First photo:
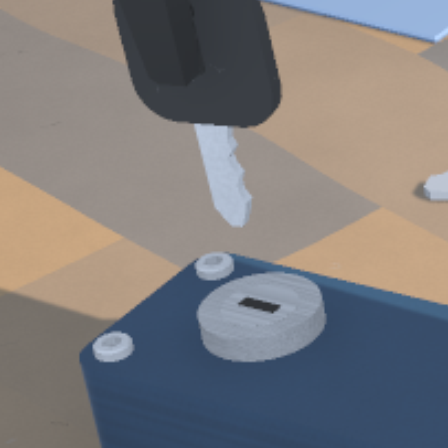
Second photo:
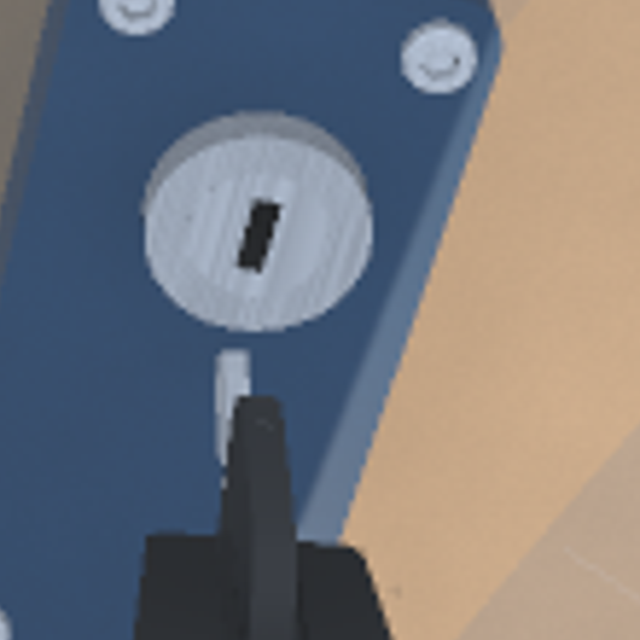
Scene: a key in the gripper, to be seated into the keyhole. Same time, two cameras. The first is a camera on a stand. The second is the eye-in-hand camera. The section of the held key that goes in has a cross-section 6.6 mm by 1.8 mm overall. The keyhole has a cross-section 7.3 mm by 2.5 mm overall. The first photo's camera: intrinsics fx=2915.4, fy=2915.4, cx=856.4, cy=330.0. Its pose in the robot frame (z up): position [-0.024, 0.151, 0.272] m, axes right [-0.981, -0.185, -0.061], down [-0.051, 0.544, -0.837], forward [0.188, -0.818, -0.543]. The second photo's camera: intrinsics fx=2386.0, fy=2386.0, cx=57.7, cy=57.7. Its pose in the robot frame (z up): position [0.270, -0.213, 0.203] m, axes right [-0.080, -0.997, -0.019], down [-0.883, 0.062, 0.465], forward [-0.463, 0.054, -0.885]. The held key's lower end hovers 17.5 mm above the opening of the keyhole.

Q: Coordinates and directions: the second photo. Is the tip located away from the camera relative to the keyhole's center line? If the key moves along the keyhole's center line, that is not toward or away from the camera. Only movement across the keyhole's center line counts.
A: Yes
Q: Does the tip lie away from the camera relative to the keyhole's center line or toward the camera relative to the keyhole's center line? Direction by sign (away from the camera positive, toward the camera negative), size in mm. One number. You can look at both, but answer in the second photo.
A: 1.1
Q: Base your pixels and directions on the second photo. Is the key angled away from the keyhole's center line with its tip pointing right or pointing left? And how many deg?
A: 0°
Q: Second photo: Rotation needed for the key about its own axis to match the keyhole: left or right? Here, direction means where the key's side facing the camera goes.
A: Right
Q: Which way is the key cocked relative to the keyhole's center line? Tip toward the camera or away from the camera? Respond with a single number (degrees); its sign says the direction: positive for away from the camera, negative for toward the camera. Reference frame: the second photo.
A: 2
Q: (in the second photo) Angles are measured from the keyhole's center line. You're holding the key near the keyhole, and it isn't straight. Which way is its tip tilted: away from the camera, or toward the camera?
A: away
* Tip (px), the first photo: (240, 223)
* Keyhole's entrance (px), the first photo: (259, 305)
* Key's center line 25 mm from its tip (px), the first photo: (205, 82)
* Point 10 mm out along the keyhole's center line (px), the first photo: (248, 252)
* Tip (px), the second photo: (228, 365)
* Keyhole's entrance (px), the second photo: (258, 235)
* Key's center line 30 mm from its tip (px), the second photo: (248, 600)
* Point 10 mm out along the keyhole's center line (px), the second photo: (264, 299)
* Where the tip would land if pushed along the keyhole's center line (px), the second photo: (220, 250)
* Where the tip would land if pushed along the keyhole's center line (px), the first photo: (259, 317)
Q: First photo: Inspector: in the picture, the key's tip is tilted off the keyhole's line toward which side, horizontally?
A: Right
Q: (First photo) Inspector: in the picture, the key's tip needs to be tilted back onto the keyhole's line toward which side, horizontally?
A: Left
